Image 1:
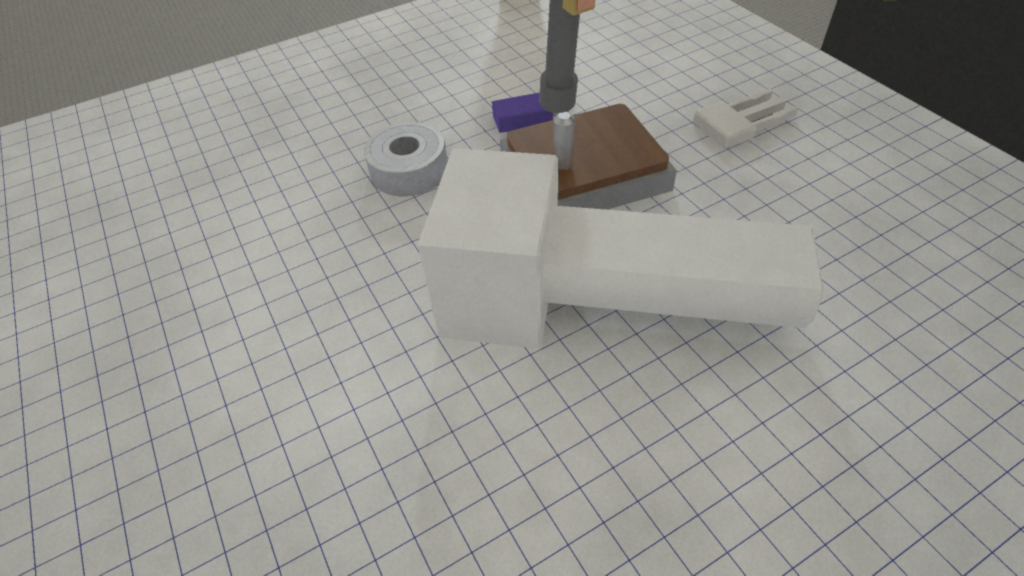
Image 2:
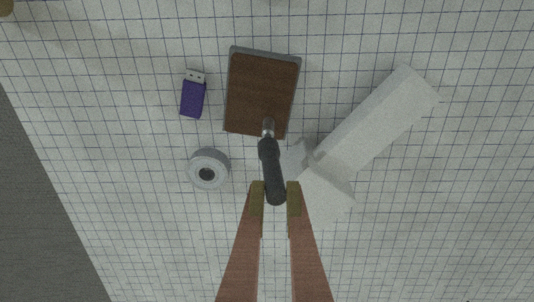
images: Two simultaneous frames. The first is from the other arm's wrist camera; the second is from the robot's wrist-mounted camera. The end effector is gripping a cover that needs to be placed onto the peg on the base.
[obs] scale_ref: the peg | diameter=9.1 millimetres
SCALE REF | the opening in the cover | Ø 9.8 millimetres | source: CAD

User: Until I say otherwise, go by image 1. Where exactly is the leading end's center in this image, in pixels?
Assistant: [557, 101]
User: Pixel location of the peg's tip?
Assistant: [564, 115]
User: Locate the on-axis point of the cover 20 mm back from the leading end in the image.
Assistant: [560, 59]
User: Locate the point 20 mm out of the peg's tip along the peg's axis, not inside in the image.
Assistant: [565, 72]
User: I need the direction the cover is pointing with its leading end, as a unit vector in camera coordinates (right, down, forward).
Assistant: [-0.01, 0.57, 0.82]
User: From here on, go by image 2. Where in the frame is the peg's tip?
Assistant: [267, 136]
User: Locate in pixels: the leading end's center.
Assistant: [267, 146]
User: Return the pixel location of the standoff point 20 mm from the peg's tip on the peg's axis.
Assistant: [267, 149]
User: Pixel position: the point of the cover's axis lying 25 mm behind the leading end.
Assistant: [271, 165]
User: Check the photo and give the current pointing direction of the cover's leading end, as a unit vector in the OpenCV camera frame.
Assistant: [-0.08, -0.50, 0.86]
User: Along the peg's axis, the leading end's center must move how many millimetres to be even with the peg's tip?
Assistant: 8.2 mm
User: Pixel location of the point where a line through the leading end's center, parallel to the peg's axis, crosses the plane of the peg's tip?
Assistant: [268, 140]
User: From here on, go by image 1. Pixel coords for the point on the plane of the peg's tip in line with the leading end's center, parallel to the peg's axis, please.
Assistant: [557, 118]
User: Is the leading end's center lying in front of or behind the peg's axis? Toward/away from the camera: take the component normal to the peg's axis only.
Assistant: in front
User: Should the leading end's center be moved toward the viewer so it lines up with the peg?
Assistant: no
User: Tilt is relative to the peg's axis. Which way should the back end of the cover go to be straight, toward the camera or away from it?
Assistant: Away from the camera, by 5°.
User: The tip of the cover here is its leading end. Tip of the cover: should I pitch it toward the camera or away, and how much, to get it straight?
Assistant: Toward, 5°
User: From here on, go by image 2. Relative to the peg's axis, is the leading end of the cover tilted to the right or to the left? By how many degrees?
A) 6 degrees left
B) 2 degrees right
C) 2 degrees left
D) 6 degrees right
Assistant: A
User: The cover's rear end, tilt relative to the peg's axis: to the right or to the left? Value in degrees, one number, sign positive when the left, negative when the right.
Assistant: -6
